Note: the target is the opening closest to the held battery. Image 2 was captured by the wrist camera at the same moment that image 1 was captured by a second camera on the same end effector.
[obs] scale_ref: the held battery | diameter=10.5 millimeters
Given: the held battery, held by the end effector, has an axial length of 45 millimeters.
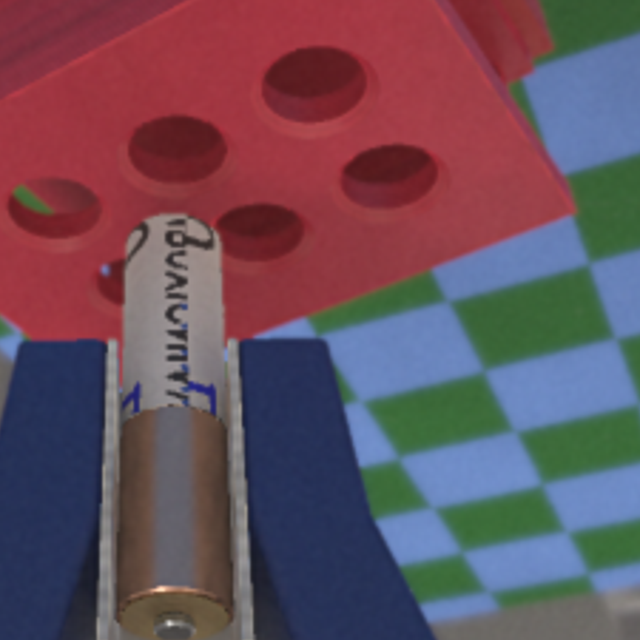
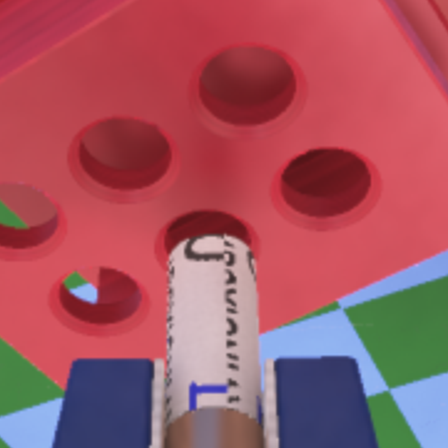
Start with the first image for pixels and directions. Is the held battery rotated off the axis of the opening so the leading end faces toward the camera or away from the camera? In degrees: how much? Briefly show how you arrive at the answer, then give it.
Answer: Leading end at (173, 243)
30 mm back along its center line: (173, 478)
If it were straight, that would be at (175, 485)
The difference has a component of 6.8 px toward the camera
At about 5.14 px/mm, that's 6.8 / 5.14 = 1.3 mm
Its tail end leans asin(1.3 / 30) = 2° that way, so its leading end points away from the camera
=> away, 2 degrees
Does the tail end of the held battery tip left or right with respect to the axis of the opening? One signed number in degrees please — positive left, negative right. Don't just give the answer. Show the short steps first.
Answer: Leading end at (173, 243)
30 mm back along its center line: (173, 478)
If it were straight, that would be at (175, 485)
The difference has a component of 1.5 px left
At about 10.48 px/mm, that's 1.5 / 10.48 = 0.1 mm
Its tail end leans asin(0.1 / 30) = 0° that way
=> 0
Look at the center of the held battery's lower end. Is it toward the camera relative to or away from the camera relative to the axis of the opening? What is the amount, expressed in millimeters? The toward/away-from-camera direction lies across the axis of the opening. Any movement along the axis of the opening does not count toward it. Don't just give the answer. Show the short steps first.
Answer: The first image: leading end at (173, 243), opening at (177, 158)
The second image: leading end at (211, 262), opening at (207, 249)
Let g be the gap along the axis, d the offset away from the first image's camera, and s the offset to the right in the first image
s ≈ -0.6 mm
In the first image it looks 9.5 mm out along the axis: 0.73 g + 0.69 d = 9.5
In the second image it looks 1.6 mm out along the axis: 0.69 g - 0.72 d + 0.01 s = 1.6
Solving: g = 7.9 mm, d = 5.4 mm
=> away, 5.4 mm
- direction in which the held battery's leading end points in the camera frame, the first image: [0.01, -0.72, 0.70]
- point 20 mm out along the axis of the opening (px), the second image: (207, 367)
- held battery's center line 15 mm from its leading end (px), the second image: (213, 360)
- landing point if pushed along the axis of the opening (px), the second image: (211, 218)
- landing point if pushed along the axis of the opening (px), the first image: (172, 190)
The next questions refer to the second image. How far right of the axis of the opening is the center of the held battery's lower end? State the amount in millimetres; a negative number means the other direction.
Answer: 0.5
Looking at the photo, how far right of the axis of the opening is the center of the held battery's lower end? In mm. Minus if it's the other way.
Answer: 0.5
